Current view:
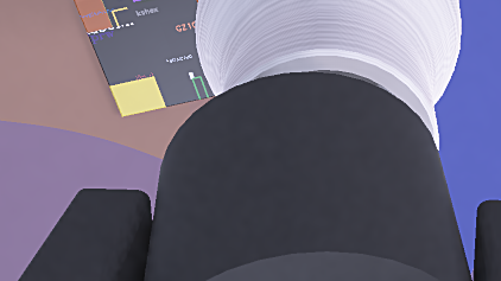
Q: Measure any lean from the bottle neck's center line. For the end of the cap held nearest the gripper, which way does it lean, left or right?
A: right
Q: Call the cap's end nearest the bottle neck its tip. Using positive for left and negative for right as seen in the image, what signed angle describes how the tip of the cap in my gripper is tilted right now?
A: 5°
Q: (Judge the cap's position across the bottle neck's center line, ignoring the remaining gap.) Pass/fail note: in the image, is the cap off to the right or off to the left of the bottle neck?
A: Off to the left
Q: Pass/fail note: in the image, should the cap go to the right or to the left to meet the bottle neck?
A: To the right
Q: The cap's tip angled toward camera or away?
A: toward
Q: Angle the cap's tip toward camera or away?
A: away
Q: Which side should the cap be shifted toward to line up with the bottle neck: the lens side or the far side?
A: the far side
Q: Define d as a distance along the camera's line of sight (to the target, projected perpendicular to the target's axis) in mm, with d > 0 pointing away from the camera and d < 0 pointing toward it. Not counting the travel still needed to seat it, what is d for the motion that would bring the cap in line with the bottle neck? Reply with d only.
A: 1.6
